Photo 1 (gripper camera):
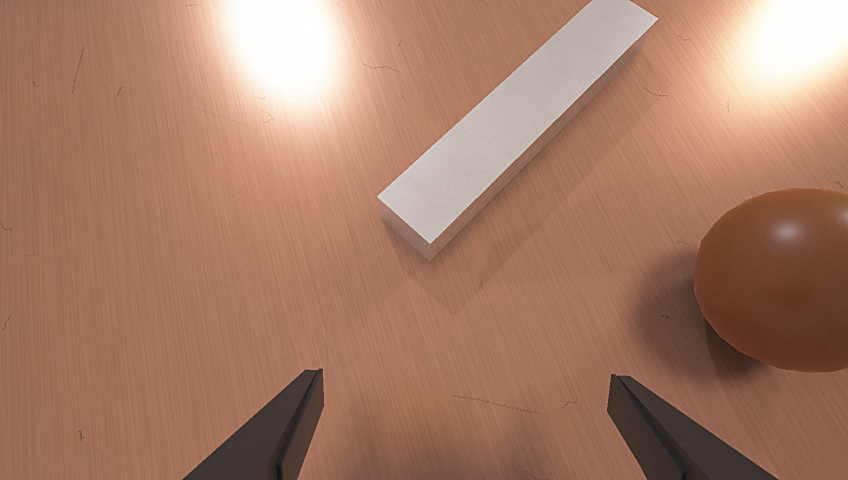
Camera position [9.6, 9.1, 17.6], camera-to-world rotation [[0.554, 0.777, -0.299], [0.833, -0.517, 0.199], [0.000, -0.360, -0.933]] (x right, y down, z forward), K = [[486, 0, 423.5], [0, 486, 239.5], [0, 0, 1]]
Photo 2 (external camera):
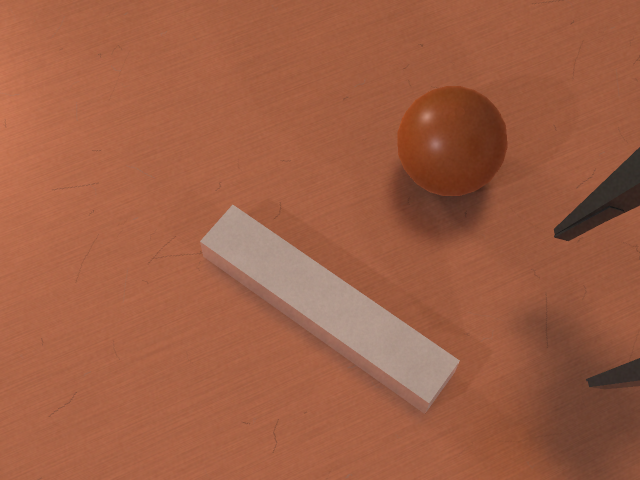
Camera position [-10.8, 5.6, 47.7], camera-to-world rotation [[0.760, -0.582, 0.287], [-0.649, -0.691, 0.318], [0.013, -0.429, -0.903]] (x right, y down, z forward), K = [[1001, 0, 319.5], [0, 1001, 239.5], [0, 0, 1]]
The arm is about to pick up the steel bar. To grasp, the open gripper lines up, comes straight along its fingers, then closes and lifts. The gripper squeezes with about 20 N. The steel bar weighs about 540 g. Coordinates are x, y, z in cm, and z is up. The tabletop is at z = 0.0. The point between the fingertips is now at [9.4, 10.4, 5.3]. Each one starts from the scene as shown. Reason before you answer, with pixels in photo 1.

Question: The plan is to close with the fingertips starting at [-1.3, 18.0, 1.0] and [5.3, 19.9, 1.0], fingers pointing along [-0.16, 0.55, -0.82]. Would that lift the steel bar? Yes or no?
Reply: Open fingertips: [455, 71] and [593, 164]
Their height above the table: 1.0 cm
Way in: clear.
The fingers overlap it by 1.3 cm from their tips.
Width at the pads: 2.7 cm
Once gripped, the pads press on it head-on.
Weight: about 540 g
Center of mass: [524, 114]
The pads can hold that.
Answer: Yes

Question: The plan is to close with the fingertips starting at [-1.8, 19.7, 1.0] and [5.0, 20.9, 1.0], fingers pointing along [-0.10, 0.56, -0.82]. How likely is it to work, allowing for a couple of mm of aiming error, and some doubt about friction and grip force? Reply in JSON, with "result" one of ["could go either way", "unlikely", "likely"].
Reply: Open fingertips: [482, 46] and [608, 146]
Their height above the table: 1.0 cm
Way in: clear.
The fingers overlap it by 1.4 cm from their tips.
Width at the pads: 2.6 cm
Once gripped, the pads press on it head-on.
Weight: about 540 g
Center of mass: [524, 114]
The pads can hold that.
Answer: {"result": "likely"}

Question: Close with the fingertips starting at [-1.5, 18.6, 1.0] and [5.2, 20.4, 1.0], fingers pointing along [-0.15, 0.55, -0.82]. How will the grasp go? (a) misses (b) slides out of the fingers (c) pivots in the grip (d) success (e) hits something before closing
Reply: Open fingertips: [465, 63] and [601, 155]
Their height above the table: 1.0 cm
Way in: clear.
The fingers overlap it by 1.4 cm from their tips.
Width at the pads: 2.6 cm
Once gripped, the pads press on it head-on.
Weight: about 540 g
Center of mass: [524, 114]
The pads can hold that.
Answer: d

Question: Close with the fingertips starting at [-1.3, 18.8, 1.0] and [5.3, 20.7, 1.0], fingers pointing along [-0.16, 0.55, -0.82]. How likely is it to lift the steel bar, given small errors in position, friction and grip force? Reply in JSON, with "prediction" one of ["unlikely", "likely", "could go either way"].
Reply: Open fingertips: [470, 63] and [608, 155]
Their height above the table: 1.0 cm
Way in: clear.
The fingers overlap it by 1.4 cm from their tips.
Width at the pads: 2.7 cm
Once gripped, the pads press on it head-on.
Weight: about 540 g
Center of mass: [524, 114]
The pads can hold that.
Answer: {"prediction": "likely"}

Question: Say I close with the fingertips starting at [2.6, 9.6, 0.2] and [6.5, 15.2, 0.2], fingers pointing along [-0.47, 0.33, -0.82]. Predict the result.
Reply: Open fingertips: [331, 255] and [513, 258]
Their height above the table: 0.2 cm
Way in: a finger hits the table at [514, 272].
Answer: A finger hits the table on the way in.

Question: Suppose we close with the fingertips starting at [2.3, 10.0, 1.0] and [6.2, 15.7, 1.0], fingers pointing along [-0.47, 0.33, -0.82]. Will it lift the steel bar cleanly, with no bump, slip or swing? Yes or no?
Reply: Open fingertips: [333, 235] and [521, 239]
Their height above the table: 1.0 cm
Way in: clear.
The fingers overlap it by 1.0 cm from their tips.
They meet a corner or a slope.
That's too steep for friction to hold.
Answer: No

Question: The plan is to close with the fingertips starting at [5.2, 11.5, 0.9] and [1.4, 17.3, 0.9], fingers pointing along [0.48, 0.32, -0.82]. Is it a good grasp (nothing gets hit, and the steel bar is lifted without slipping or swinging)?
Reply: Open fingertips: [412, 276] and [480, 126]
Their height above the table: 0.9 cm
Way in: a finger hits the steel bar at [474, 109].
Answer: No.

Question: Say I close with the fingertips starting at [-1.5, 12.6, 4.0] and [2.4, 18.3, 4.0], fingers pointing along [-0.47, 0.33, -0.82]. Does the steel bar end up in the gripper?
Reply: Open fingertips: [330, 78] and [531, 81]
Their height above the table: 4.0 cm
Way in: clear.
Between the pads: nothing. They close 2.3 cm short of it.
Answer: No.
